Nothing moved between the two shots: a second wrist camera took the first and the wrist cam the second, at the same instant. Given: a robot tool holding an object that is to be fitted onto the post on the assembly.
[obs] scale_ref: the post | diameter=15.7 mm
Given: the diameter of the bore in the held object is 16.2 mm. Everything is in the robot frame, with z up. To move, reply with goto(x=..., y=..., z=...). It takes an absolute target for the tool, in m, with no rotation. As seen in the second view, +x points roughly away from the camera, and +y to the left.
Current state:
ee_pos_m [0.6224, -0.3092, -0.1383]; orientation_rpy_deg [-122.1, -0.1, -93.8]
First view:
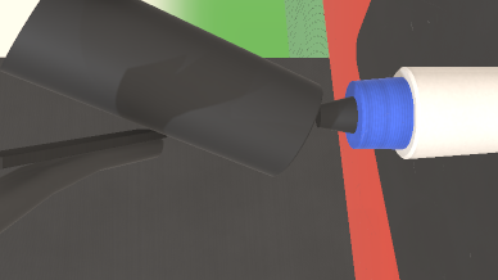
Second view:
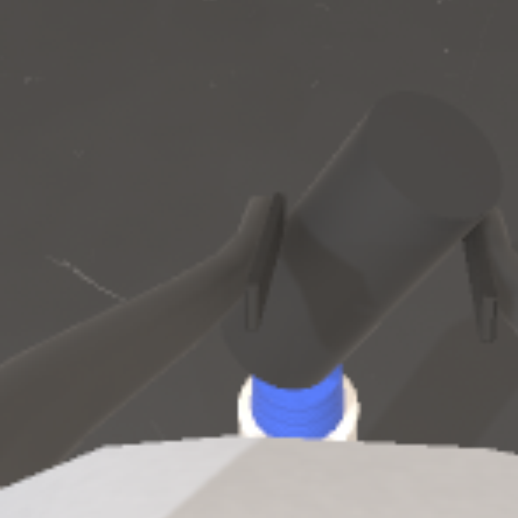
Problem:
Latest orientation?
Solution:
[-122.1, -0.1, -93.8]
